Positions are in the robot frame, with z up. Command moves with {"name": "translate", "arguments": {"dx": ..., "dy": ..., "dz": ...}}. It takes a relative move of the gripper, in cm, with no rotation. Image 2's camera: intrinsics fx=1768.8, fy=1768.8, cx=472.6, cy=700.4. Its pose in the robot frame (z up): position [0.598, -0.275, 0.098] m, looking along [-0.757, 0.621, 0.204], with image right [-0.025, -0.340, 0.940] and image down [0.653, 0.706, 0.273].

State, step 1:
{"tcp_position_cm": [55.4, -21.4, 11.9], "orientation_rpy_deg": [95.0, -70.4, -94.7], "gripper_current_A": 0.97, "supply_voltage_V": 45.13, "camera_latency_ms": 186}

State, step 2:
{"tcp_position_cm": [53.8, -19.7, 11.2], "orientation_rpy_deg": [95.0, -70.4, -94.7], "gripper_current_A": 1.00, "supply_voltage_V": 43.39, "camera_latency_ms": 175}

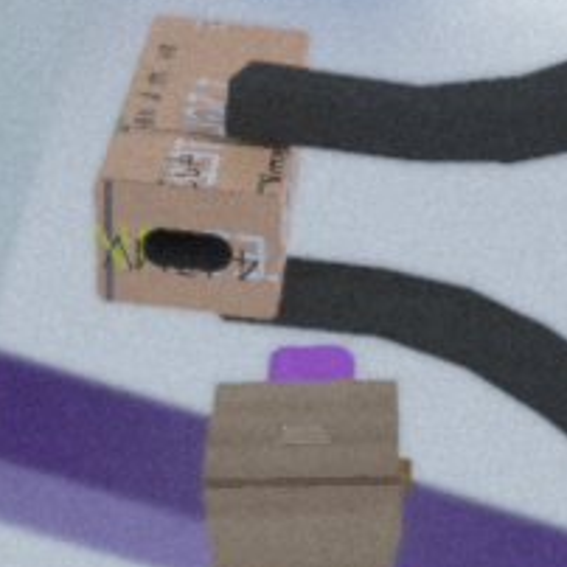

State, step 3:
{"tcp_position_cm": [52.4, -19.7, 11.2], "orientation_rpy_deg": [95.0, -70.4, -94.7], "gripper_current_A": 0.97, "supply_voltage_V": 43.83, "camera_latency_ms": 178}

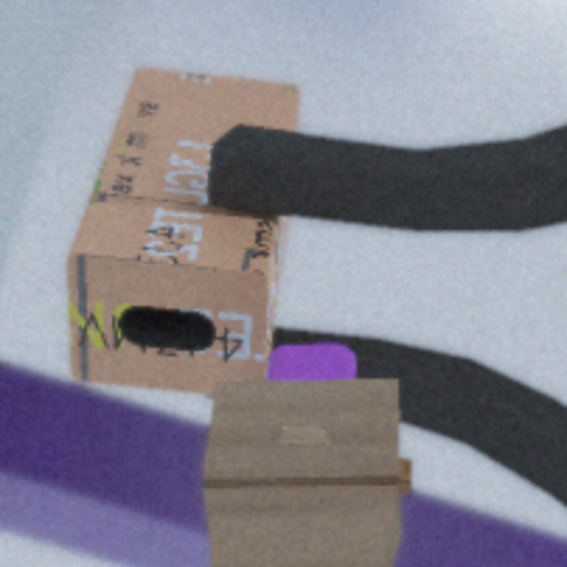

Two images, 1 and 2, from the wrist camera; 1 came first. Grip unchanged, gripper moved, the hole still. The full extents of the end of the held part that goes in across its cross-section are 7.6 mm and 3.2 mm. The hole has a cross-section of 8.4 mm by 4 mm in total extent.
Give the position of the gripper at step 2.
[53.8, -19.7, 11.2]
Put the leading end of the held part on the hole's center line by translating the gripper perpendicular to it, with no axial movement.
{"name": "translate", "arguments": {"dx": 0.0, "dy": 0.2, "dz": -1.2}}
